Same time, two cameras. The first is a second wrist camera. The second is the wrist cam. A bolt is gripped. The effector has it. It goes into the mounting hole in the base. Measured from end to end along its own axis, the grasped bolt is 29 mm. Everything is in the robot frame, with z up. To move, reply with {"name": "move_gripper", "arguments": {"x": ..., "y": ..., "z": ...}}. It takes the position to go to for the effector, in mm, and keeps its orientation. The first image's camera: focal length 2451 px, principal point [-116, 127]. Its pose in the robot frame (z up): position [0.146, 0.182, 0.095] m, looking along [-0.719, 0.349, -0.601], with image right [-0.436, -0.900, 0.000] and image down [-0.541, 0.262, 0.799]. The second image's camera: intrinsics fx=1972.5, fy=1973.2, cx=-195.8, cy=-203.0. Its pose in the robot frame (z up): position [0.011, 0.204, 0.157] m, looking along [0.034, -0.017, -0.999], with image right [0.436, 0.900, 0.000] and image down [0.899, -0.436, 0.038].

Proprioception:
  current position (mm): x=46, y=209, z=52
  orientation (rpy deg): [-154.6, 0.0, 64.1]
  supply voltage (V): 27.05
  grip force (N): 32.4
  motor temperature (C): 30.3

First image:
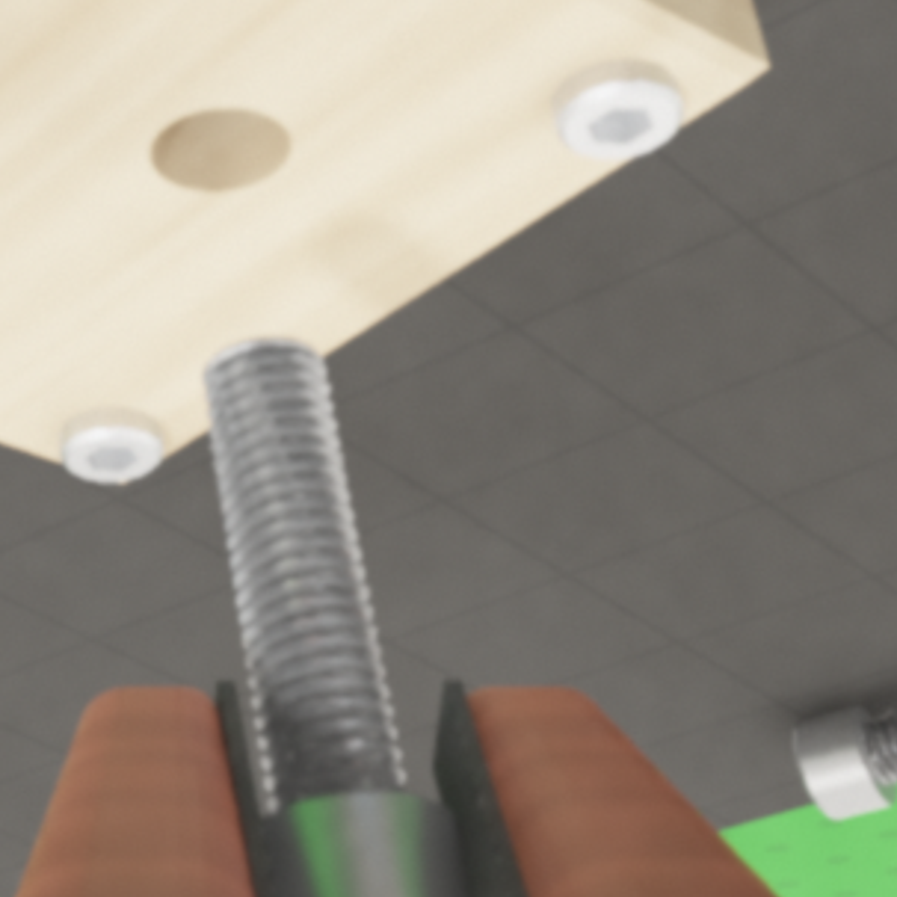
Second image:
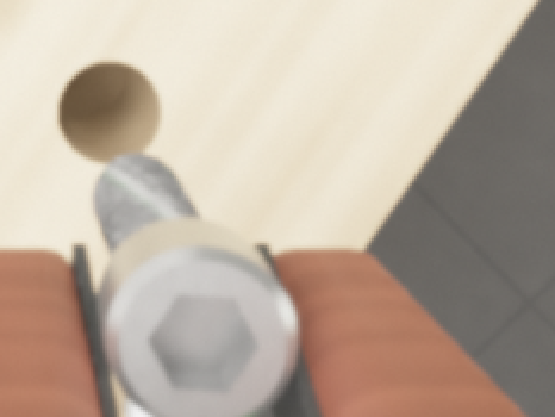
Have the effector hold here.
{"name": "move_gripper", "arguments": {"x": 46, "y": 209, "z": 52}}

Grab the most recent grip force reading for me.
32.4 N
